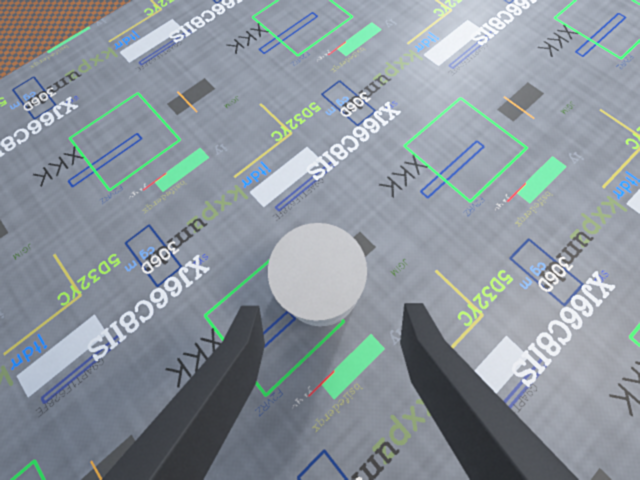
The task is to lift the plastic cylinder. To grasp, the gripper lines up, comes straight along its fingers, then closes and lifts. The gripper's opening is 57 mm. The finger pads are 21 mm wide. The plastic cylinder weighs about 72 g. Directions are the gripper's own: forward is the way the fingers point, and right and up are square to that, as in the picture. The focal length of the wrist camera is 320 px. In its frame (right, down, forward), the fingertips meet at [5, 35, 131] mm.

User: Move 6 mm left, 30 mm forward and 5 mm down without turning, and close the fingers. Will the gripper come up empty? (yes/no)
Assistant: no

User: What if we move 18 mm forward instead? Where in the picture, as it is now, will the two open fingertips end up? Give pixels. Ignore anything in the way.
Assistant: [269, 299] and [393, 297]

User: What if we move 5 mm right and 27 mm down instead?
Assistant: [279, 372] and [407, 371]

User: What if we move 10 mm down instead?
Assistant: [265, 343] and [399, 342]

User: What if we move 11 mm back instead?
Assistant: [257, 346] and [408, 344]
